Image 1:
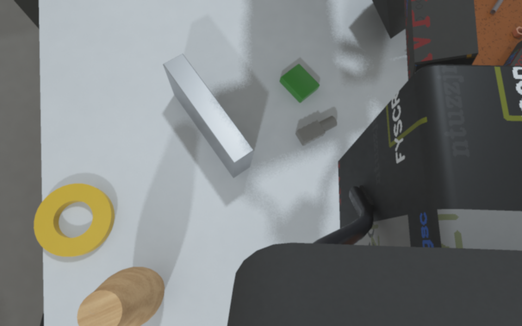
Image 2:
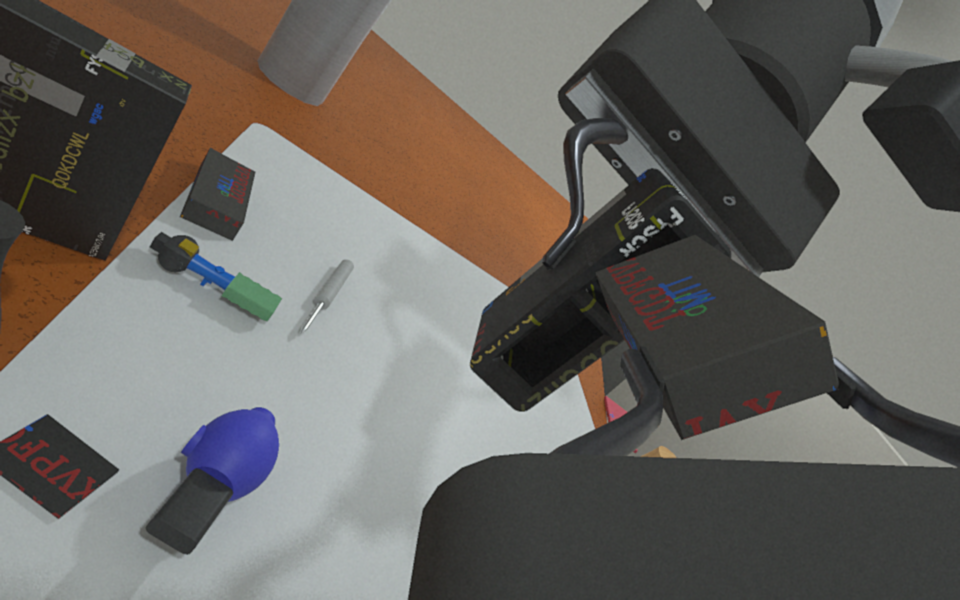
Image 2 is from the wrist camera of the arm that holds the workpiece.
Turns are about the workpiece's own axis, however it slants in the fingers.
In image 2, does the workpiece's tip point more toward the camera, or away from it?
Away
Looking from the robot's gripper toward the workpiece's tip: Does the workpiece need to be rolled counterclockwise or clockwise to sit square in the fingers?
Clockwise
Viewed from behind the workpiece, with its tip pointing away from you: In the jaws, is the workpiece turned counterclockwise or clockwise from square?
Counterclockwise
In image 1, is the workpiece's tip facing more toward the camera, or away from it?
Toward
